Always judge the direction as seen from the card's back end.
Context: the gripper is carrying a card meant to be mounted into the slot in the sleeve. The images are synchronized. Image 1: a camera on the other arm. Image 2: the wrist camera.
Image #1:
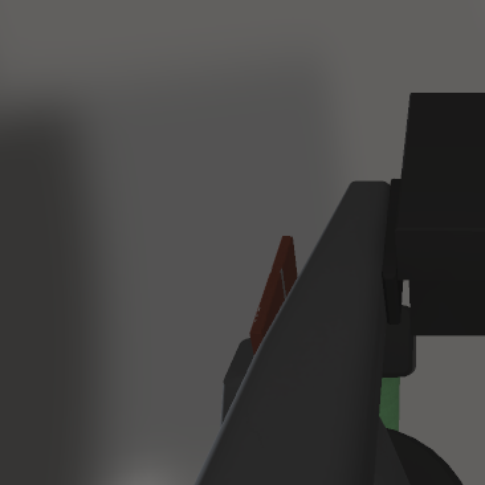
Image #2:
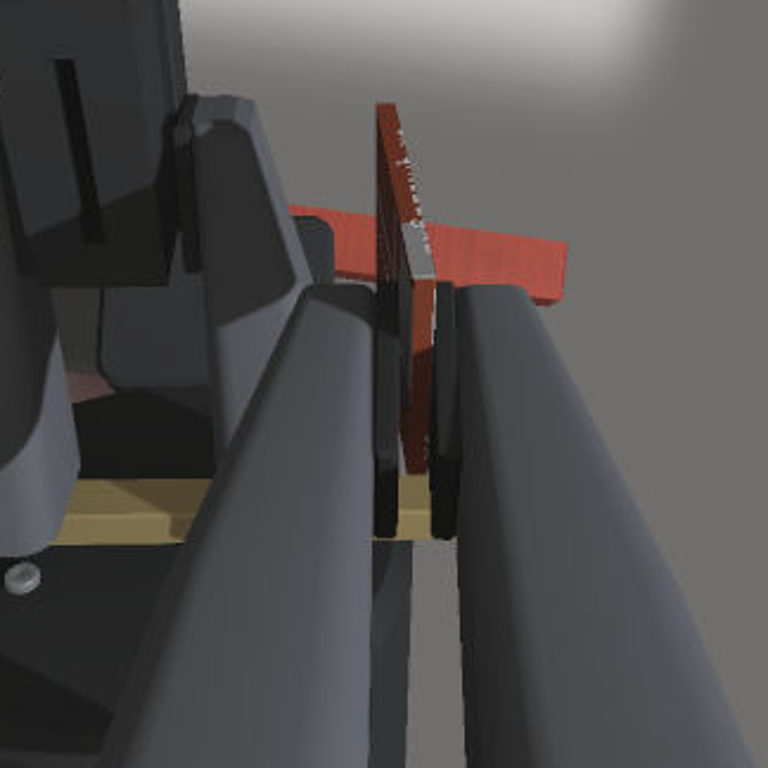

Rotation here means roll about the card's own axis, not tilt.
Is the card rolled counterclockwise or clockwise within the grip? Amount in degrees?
0.0 degrees
